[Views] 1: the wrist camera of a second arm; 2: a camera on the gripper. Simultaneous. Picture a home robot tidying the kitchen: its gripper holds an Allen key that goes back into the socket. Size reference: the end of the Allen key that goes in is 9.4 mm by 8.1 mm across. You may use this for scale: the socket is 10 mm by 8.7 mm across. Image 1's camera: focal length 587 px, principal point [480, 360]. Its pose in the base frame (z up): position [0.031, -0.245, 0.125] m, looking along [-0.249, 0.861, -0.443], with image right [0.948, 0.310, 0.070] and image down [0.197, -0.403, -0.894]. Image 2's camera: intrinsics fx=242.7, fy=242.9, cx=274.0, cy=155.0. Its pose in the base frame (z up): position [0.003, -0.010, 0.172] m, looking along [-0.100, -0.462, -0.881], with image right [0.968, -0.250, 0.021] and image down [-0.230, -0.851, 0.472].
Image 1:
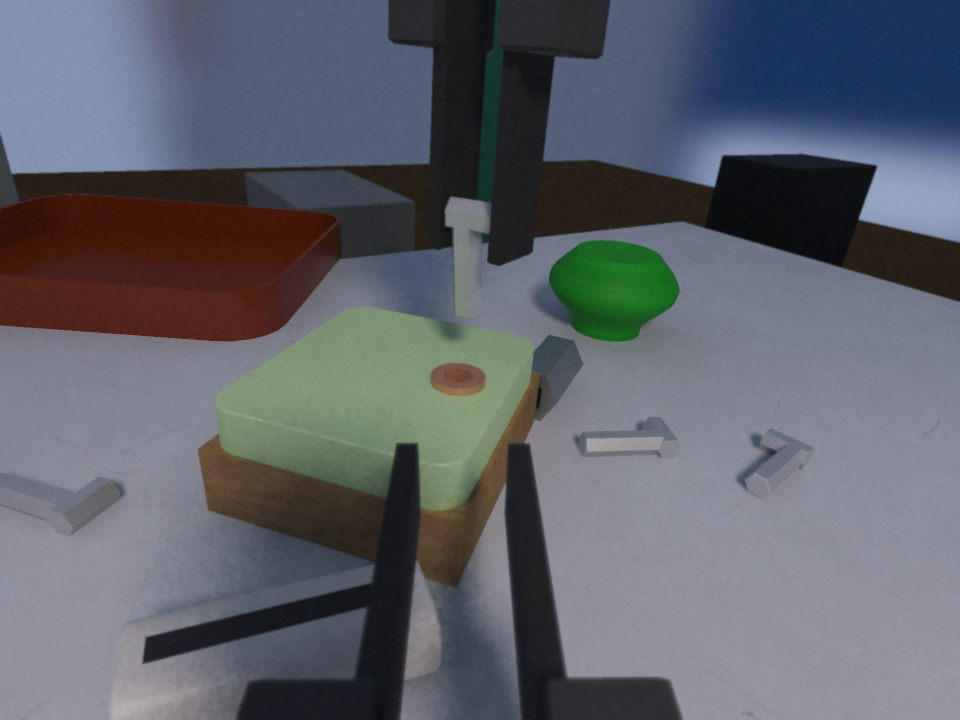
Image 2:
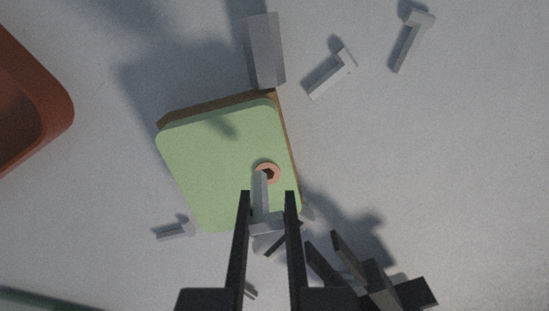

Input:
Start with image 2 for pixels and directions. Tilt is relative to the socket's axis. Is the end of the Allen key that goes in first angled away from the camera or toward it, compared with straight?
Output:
toward
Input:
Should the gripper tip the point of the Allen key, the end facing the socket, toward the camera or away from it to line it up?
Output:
Away from it
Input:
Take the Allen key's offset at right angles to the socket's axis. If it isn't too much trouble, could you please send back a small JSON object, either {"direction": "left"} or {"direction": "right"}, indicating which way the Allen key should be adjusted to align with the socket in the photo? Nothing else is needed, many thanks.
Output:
{"direction": "right"}
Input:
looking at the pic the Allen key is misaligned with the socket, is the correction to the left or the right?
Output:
to the right
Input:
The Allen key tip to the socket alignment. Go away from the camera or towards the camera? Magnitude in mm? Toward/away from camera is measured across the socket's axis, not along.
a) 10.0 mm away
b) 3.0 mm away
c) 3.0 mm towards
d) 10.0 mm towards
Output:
a
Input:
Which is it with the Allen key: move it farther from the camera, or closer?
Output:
Move it farther from the camera, 10.0 mm.
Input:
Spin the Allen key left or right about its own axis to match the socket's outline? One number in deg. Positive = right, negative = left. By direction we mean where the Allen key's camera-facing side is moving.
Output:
-2
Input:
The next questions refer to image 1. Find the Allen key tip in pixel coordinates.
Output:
[467, 312]
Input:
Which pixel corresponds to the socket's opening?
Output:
[458, 375]
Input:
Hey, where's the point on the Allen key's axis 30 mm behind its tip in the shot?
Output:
[466, 223]
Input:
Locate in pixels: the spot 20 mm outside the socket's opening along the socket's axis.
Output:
[461, 315]
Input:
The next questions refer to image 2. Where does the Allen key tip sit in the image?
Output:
[258, 175]
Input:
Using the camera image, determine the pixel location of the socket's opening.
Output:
[267, 174]
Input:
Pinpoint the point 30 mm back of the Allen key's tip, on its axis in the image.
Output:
[260, 219]
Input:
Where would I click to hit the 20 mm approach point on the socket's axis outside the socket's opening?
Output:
[267, 192]
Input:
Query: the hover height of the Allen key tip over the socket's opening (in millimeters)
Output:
16.8 mm
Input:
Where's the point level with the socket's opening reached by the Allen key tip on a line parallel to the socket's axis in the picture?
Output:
[259, 160]
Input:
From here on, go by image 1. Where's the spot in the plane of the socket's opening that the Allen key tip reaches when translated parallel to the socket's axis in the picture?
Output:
[464, 359]
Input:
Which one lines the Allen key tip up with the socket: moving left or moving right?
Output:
left
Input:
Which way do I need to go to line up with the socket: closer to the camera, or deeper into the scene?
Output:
Closer to the camera.
